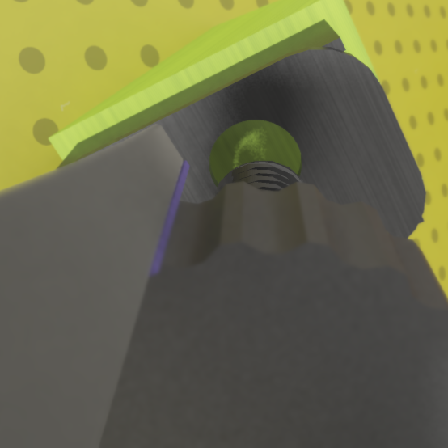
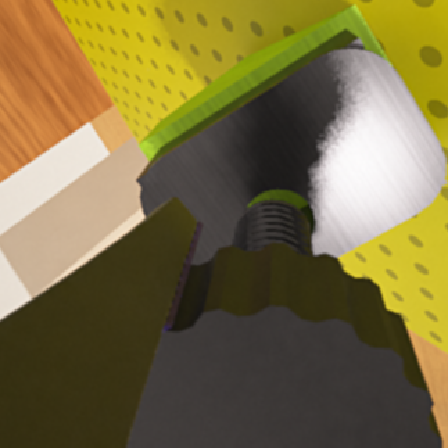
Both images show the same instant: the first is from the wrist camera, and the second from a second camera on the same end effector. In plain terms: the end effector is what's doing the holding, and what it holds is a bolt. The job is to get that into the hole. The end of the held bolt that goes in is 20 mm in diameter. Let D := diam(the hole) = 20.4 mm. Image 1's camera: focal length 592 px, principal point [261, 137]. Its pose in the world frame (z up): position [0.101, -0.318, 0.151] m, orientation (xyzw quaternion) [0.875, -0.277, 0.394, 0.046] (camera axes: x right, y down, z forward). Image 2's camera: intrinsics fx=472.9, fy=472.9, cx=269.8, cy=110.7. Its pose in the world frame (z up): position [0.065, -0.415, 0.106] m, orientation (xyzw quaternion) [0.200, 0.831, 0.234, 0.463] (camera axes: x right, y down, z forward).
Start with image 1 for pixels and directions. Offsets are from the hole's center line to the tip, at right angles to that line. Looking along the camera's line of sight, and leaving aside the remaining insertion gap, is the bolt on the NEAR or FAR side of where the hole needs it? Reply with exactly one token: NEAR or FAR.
FAR

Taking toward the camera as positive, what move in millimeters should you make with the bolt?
3.9 mm

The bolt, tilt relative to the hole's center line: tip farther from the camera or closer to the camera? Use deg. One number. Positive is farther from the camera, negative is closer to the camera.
0
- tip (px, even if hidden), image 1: [261, 203]
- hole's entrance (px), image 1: [255, 164]
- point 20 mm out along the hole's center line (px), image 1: [256, 203]
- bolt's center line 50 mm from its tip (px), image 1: [267, 377]
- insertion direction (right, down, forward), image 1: [-0.02, -0.33, 0.95]
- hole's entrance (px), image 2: [279, 222]
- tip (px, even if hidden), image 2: [273, 232]
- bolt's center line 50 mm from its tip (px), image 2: [266, 398]
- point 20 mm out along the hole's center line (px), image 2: [278, 263]
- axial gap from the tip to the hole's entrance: 12.0 mm
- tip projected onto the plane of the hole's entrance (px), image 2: [274, 210]
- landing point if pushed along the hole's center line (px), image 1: [260, 180]

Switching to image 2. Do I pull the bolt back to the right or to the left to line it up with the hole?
right

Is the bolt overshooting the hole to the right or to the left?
left
